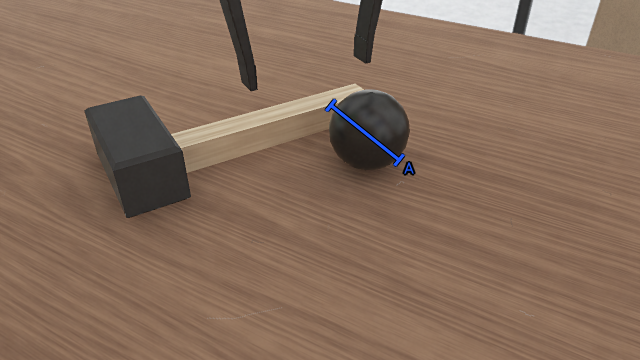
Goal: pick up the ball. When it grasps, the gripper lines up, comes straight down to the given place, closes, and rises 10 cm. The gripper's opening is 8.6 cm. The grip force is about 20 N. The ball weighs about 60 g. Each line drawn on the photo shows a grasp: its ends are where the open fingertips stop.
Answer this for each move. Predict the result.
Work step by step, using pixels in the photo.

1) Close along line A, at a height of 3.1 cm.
Open fingertips: [330, 105] and [399, 160]
Way in: clear.
The fingers overlap it by 2.7 cm from their tips.
Width at the pads: 5.7 cm
Once gripped, the pads press on it about 10° from head-on.
Weight: about 60 g
Center of mass: [368, 130], 0.7 cm horizontally from the middle of where it's gripped
The pads can hold that.
Answer: It's held firmly, and lifts cleanly.
